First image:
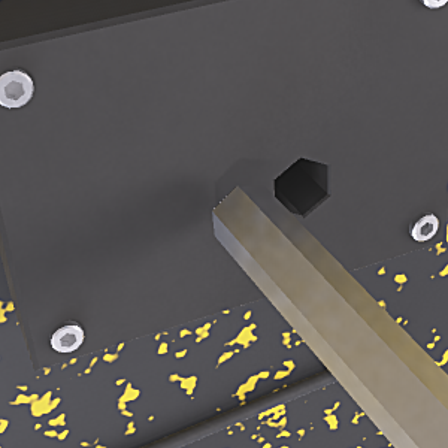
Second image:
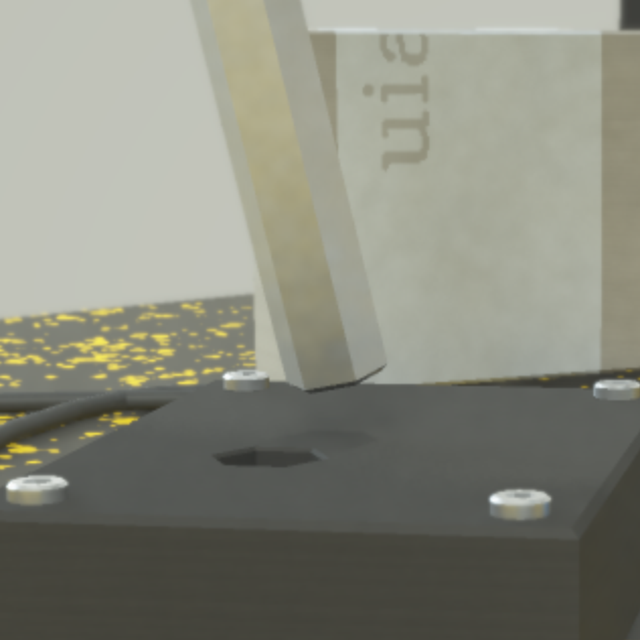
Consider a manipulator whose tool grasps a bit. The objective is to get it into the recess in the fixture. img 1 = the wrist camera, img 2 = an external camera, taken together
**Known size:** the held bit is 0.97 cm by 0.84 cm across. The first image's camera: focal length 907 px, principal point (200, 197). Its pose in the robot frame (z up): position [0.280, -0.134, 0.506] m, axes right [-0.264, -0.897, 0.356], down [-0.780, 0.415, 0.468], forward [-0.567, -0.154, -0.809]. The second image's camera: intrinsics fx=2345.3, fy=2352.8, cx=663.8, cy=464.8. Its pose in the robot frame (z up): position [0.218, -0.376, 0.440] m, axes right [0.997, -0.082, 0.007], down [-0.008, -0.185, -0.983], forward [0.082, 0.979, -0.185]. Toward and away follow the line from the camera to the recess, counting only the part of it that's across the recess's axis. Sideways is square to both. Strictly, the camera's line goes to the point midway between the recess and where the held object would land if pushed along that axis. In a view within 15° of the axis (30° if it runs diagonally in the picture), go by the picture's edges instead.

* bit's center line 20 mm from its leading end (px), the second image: (287, 170)
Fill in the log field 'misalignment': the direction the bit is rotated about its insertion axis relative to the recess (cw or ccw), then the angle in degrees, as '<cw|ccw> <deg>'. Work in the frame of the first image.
ccw 5.0
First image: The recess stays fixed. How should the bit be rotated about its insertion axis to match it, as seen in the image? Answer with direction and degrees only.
clockwise 5.0 degrees
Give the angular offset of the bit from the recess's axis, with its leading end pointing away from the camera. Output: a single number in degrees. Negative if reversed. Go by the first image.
-13.5
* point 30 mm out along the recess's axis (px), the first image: (413, 301)
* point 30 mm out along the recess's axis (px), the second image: (261, 114)
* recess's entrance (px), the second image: (269, 456)
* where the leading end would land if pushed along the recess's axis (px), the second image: (339, 433)
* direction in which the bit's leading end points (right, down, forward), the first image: [-0.50, -0.57, 0.65]
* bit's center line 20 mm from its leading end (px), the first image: (322, 302)
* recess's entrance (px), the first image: (302, 188)
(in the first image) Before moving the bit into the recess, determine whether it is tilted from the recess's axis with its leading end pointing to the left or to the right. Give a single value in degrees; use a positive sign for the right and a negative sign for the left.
-1.7
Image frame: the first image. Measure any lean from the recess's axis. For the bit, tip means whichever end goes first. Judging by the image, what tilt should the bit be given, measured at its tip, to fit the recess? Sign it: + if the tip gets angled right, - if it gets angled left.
1.7°
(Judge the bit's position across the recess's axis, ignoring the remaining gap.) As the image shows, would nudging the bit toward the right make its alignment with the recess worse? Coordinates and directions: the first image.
No
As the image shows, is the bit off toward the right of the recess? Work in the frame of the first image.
No
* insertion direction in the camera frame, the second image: [-0.01, 0.98, 0.19]
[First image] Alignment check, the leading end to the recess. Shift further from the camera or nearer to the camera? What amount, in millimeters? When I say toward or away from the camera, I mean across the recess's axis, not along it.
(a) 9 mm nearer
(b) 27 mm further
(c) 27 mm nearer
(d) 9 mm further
d
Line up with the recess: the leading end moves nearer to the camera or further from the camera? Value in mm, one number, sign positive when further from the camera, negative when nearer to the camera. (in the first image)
9
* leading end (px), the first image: (237, 208)
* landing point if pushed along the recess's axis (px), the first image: (223, 191)
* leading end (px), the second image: (338, 378)
